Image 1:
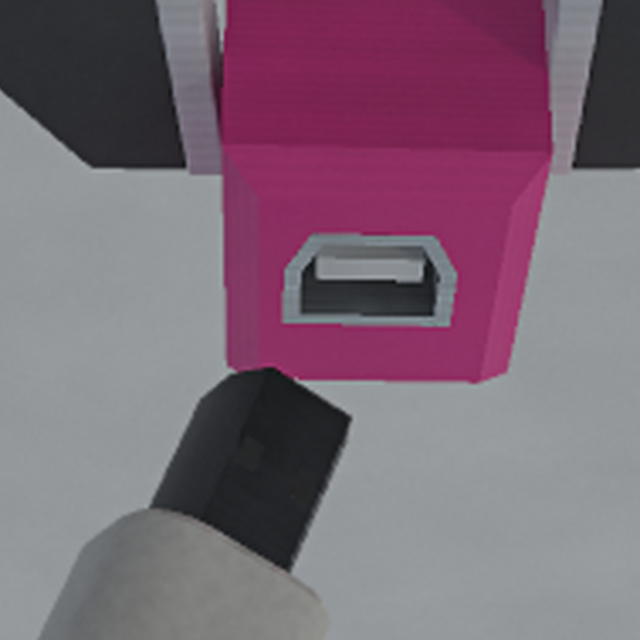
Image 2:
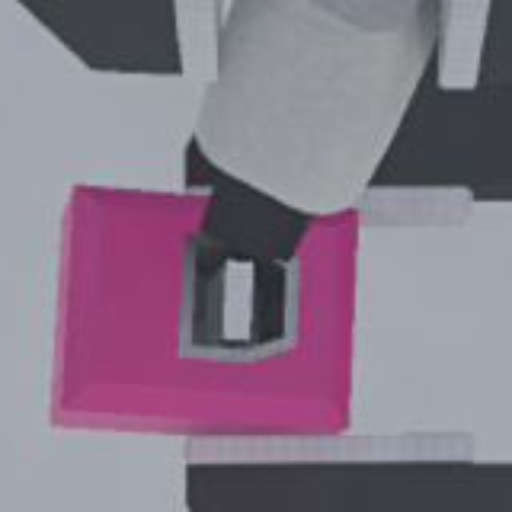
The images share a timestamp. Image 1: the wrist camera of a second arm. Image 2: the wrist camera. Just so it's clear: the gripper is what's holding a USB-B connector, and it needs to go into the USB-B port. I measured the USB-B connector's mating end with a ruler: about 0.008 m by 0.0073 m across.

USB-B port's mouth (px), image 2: (239, 298)
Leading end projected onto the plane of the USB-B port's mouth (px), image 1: (286, 278)

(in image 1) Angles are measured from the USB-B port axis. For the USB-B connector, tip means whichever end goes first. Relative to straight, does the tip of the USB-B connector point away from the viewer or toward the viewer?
away

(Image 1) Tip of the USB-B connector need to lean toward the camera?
Yes
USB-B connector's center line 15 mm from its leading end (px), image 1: (187, 626)
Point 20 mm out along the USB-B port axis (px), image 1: (372, 580)
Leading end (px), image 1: (285, 410)

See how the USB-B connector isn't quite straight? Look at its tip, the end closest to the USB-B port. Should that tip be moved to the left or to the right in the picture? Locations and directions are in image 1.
Left

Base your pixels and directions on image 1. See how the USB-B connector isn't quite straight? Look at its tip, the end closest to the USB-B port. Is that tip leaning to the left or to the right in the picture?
Right
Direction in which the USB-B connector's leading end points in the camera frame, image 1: [0.34, -0.83, 0.44]
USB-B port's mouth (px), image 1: (370, 280)

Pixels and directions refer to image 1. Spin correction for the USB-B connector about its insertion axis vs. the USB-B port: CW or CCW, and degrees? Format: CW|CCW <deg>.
CCW 27

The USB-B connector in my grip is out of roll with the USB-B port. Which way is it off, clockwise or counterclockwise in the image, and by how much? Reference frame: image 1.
Clockwise, by 27°.
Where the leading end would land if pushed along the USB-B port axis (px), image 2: (243, 238)
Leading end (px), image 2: (262, 216)

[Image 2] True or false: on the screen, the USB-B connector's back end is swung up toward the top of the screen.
True
